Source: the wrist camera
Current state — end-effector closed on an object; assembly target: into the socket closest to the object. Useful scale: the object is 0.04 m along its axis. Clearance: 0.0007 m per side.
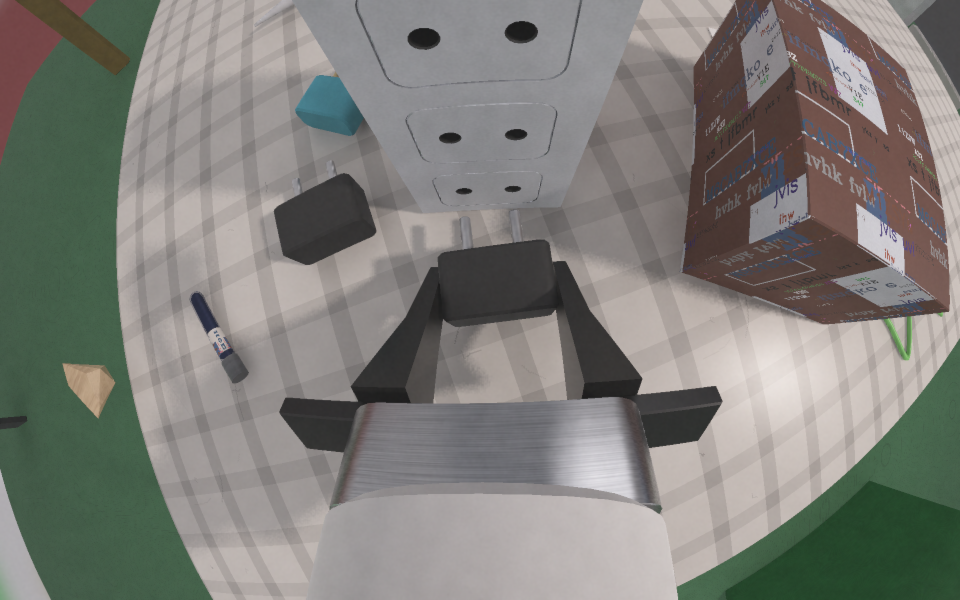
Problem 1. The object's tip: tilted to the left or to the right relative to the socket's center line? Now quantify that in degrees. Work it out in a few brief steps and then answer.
Tip at [489, 214]
30 mm back along its center line: [498, 291]
If it were straight, that would be at [492, 292]
The difference has a component of 6.9 px to the right
At about 2.74 px/mm, that's 6.9 / 2.74 = 2.5 mm
Its back end leans asin(2.5 / 30) = 5° that way, so its tip points to the left
Answer: left, 5 degrees
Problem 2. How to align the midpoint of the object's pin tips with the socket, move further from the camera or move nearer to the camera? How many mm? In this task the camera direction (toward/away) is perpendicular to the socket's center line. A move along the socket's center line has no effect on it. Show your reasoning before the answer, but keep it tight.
Tip at [489, 214], socket at [488, 190]
Gap along the axis ≈ 10.0 mm
Pushed straight in, it lands at [488, 190]
Its miss has a component of 0.4 px further from the camera
Scale that way ≈ 0.99 px/mm
Offset = 0.4 / 0.99 = 0.4 mm
Answer: nearer, 0.4 mm
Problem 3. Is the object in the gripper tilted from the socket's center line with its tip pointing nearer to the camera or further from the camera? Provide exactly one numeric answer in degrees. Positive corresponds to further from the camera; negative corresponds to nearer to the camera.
3
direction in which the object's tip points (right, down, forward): [-0.11, -0.98, 0.17]
